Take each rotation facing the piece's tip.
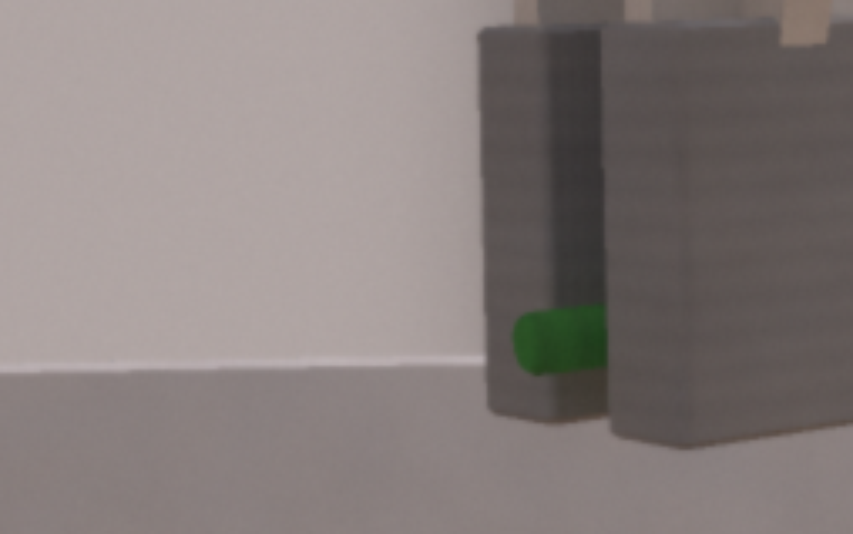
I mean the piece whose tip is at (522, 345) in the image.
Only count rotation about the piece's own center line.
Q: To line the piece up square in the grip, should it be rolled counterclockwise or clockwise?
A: clockwise
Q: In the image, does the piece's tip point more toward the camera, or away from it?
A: toward
